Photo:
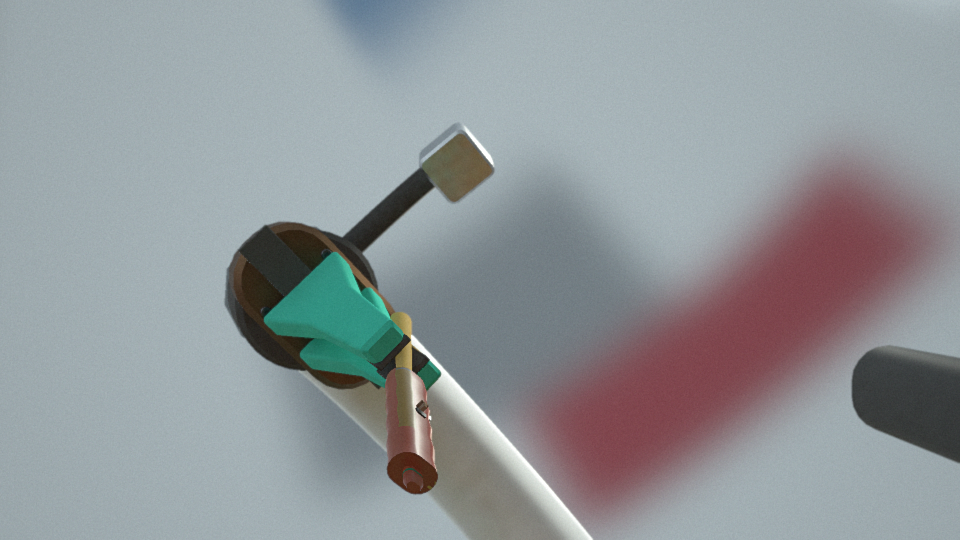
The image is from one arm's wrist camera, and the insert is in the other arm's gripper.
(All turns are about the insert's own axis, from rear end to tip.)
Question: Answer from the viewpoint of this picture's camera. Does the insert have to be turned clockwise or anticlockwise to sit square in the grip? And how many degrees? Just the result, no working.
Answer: 6 degrees clockwise
